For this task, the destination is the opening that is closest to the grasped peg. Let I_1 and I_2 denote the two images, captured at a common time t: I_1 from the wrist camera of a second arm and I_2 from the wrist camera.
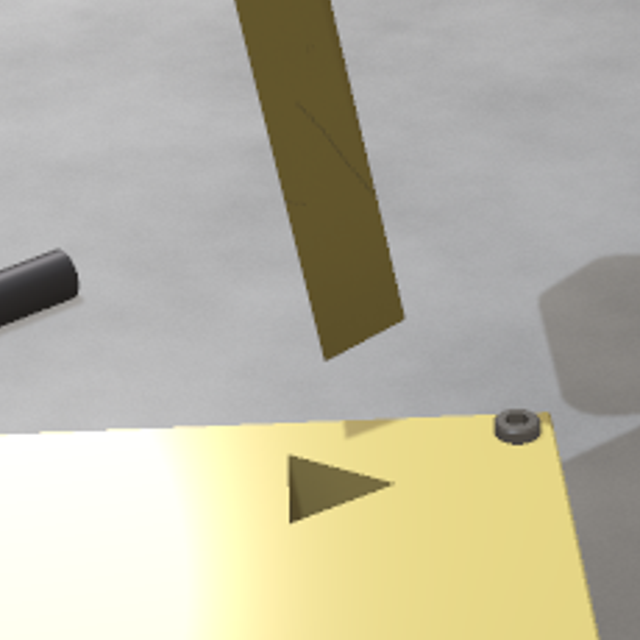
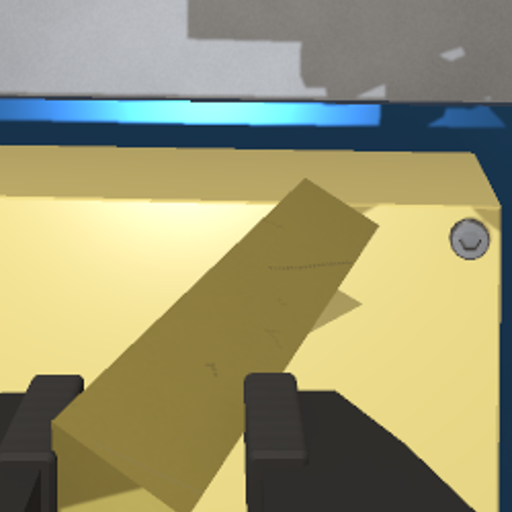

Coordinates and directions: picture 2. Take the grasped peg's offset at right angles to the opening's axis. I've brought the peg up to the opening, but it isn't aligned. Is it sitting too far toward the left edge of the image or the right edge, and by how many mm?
The right edge, 4.8 mm
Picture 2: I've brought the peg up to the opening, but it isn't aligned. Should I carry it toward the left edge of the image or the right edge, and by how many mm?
The left edge, 4.8 mm
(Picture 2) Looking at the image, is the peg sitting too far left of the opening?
No
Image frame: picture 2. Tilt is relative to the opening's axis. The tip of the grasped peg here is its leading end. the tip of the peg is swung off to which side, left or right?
right
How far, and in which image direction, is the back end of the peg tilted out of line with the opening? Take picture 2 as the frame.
10° to the left
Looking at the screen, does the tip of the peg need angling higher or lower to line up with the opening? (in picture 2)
Lower
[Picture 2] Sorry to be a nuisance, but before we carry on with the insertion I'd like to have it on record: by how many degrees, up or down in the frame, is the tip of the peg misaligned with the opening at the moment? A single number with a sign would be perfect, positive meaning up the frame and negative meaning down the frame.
+2°
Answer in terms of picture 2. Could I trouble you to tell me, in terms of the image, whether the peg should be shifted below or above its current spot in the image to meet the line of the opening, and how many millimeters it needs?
Below, 17.7 mm
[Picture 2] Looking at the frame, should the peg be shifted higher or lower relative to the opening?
Lower
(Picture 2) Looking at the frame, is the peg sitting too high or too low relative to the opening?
Too high
